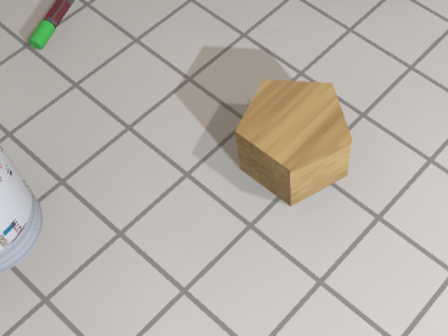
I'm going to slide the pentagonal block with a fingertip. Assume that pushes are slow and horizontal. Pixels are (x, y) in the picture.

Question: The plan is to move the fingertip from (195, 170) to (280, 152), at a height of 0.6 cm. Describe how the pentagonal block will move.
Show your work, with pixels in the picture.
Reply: In the picture, it goes mostly right.
The center of mass is at (294, 139). Projected to the push's height, it's at (294, 150).
The push's line passes through the center of mass.
Pushing right, through the center of mass, slides it with almost no turn.
Answer: It slides along with almost no turn.
